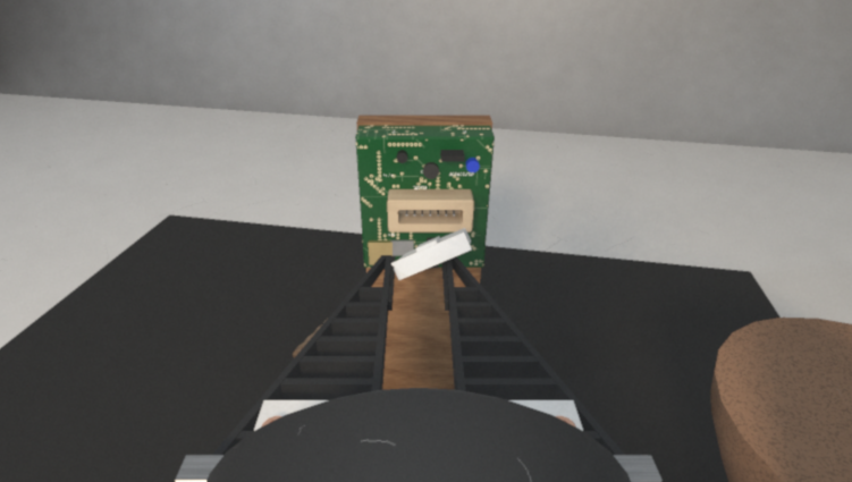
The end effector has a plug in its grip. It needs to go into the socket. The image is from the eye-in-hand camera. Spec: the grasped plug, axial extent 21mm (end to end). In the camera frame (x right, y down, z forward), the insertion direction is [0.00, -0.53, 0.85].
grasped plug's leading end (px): (437, 247)
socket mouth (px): (430, 217)
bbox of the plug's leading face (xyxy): [404, 227, 471, 267]
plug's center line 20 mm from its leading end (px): (431, 256)
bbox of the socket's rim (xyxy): [397, 209, 463, 223]
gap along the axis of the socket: 13.0 mm
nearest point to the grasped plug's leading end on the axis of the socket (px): (431, 234)
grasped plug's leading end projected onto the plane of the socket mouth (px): (436, 229)
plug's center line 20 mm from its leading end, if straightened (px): (439, 280)

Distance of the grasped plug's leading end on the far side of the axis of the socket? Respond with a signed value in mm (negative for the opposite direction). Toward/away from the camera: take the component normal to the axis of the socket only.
5.6

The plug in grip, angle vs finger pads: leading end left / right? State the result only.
right

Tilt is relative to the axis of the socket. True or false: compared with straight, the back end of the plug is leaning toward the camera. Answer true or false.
true

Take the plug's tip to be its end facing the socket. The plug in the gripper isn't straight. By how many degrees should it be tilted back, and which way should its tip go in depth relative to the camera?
25°, tip toward the camera

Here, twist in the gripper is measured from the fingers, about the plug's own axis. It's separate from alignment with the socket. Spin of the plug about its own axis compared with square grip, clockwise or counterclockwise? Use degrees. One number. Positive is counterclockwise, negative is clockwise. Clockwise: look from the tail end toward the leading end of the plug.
24

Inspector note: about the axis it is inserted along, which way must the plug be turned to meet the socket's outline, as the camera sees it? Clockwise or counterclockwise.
clockwise

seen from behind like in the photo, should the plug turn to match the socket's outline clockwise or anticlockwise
clockwise

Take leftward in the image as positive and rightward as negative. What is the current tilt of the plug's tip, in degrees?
-7°

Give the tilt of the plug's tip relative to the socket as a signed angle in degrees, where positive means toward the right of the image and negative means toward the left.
+7°
